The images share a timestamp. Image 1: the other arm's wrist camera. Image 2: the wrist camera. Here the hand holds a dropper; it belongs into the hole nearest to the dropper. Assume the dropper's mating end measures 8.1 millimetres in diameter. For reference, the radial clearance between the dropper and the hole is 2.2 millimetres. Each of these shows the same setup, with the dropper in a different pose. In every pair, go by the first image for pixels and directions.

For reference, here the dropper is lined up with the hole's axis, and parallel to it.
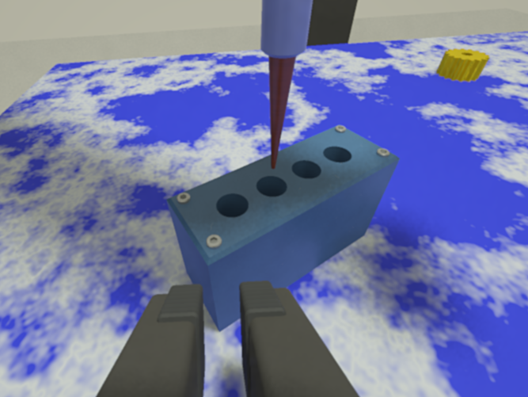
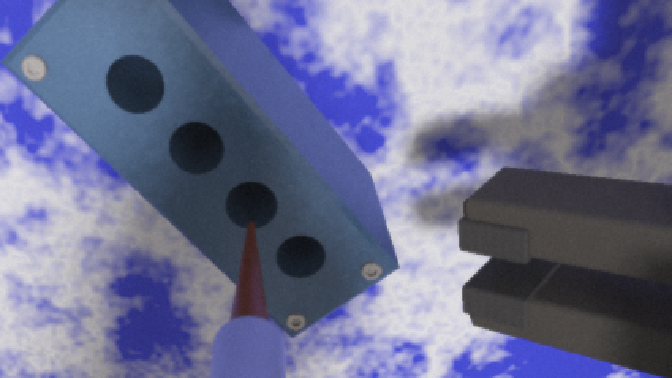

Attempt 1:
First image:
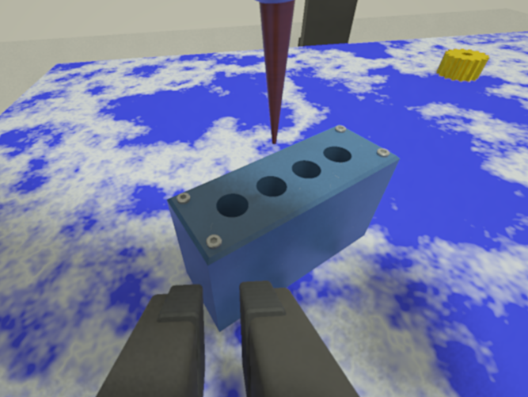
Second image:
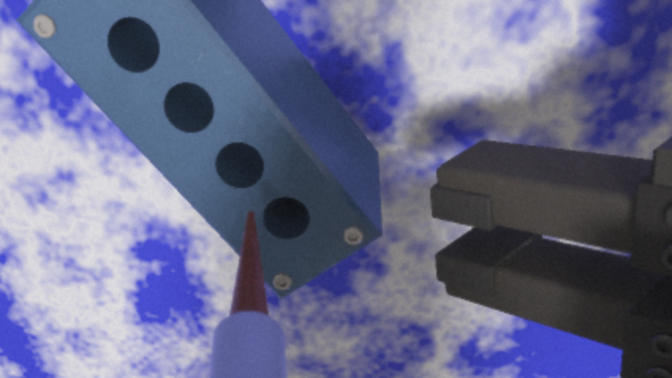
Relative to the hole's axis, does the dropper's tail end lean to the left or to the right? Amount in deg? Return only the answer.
3° left

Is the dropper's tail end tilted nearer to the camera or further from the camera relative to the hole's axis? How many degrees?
7° nearer

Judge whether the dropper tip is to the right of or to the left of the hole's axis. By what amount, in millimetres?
0.3 mm left

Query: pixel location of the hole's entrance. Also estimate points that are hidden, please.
(271,186)

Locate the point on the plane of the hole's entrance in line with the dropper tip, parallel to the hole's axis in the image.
(269,196)

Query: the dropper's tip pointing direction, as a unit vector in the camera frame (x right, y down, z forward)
[0.11, 0.66, 0.74]
